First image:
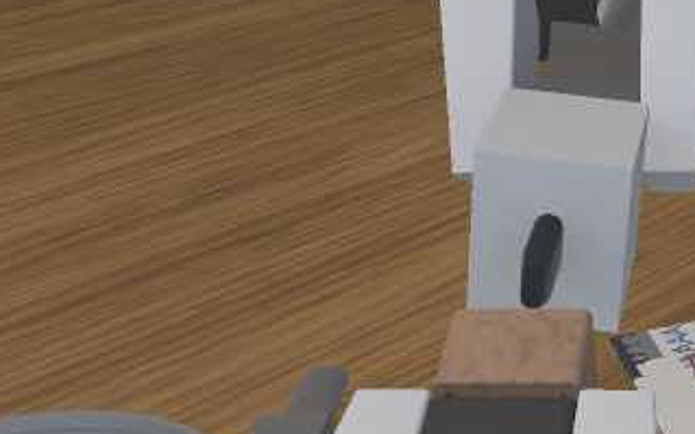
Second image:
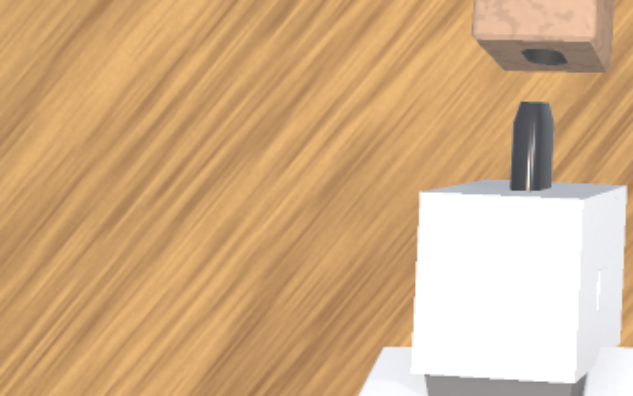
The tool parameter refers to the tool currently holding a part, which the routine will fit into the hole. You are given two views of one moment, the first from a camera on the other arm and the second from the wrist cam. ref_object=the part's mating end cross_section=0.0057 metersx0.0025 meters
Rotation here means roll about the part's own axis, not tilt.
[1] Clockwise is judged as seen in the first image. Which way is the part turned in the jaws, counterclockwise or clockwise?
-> Clockwise
